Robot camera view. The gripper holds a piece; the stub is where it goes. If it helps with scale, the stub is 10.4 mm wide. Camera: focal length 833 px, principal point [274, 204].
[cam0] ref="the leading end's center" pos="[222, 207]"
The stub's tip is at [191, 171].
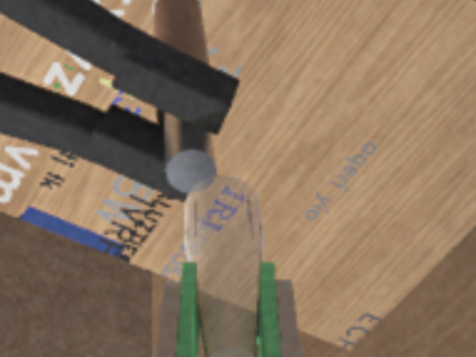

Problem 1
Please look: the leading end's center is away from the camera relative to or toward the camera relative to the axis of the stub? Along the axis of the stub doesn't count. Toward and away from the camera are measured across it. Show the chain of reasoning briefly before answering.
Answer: Leading end at [222, 207], stub at [191, 171]
Gap along the axis ≈ 9.3 mm
Pushed straight on, it lands at [219, 182]
Its miss has a component of 13.3 px away from the camera
Scale that way ≈ 4.08 px/mm
Offset = 13.3 / 4.08 = 3.3 mm
Answer: away
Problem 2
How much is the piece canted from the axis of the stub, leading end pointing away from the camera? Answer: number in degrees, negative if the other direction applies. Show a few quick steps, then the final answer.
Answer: If it were straight, the piece would be seen about 34° from end-on
It's seen about 33° from end-on
Its tail end leans 34 - 33 = 1° toward the camera, so its leading end points away from the camera
Answer: 1
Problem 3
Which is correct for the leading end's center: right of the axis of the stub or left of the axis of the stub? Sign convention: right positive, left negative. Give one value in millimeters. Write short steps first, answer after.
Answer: Leading end at [222, 207], stub at [191, 171]
Gap along the axis ≈ 9.3 mm
Pushed straight on, it lands at [219, 182]
Its miss has a component of 26.0 px right
Scale that way ≈ 4.82 px/mm
Offset = 26.0 / 4.82 = 5.4 mm
Answer: 5.4
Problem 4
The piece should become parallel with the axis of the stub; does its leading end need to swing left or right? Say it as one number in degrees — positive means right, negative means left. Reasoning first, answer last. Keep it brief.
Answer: Leading end at [222, 207]
30 mm back along its center line: [228, 303]
If it were straight, that would be at [236, 305]
The difference has a component of 7.4 px left
At about 5.88 px/mm, that's 7.4 / 5.88 = 1.3 mm
Its tail end leans asin(1.3 / 30) = 2° that way, so its leading end points right
Answer: -2
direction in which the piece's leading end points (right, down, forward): [-0.09, -0.54, 0.84]
